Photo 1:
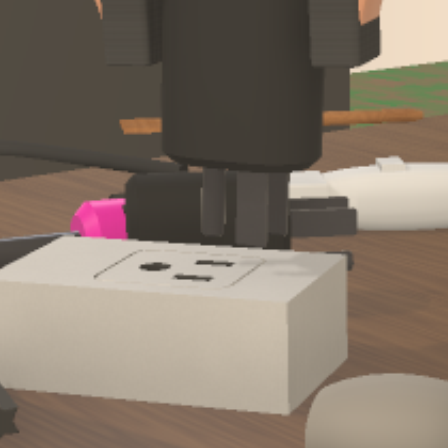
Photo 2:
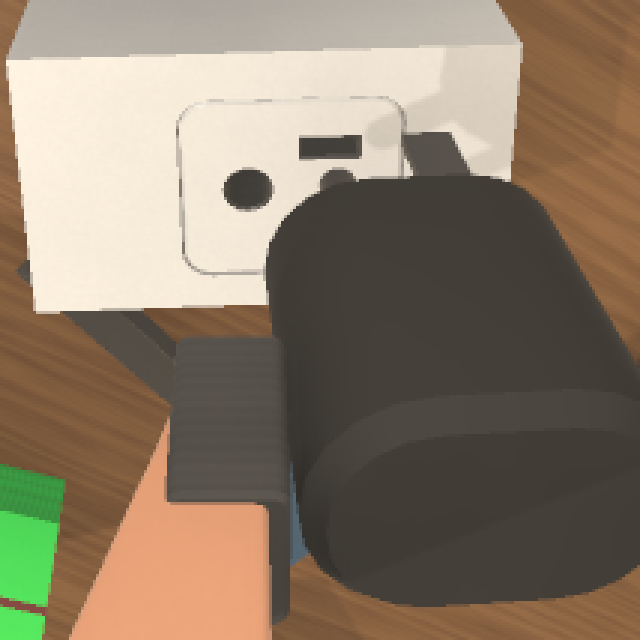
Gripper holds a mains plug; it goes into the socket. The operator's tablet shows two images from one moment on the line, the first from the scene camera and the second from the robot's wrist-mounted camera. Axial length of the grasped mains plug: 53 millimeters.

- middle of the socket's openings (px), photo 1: [181, 268]
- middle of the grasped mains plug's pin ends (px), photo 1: [239, 237]
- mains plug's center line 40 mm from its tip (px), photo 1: [243, 43]
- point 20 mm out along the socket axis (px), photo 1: [178, 173]
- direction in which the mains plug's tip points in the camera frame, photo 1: [-0.03, 0.95, 0.30]
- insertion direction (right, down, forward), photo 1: [0.01, 0.95, 0.32]
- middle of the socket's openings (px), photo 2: [291, 188]
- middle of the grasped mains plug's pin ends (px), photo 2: [382, 180]
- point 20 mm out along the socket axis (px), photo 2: [304, 284]
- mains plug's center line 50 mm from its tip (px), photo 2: [492, 492]
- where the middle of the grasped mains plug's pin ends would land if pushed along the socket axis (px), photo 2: [375, 154]
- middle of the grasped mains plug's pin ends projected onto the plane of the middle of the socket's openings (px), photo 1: [239, 266]
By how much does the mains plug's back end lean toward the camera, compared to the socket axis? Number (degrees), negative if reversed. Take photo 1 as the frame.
-1
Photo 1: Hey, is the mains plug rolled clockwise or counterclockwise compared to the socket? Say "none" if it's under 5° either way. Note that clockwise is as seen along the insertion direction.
none
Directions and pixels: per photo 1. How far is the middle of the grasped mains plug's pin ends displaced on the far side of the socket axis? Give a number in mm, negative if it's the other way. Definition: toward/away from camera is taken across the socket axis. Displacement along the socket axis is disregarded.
1
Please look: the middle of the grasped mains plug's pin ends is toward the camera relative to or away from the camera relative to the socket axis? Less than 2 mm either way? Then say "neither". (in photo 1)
neither
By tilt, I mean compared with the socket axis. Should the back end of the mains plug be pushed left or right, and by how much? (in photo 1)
Left, 3°
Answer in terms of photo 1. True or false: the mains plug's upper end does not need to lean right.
true
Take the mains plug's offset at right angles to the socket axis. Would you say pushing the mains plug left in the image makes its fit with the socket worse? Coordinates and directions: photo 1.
No
